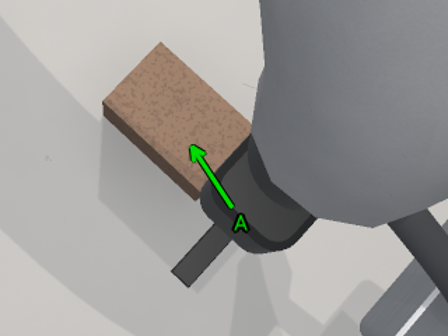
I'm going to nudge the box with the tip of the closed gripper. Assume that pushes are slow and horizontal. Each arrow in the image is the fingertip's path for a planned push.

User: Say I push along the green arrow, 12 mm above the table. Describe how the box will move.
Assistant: It slides along with almost no turn.
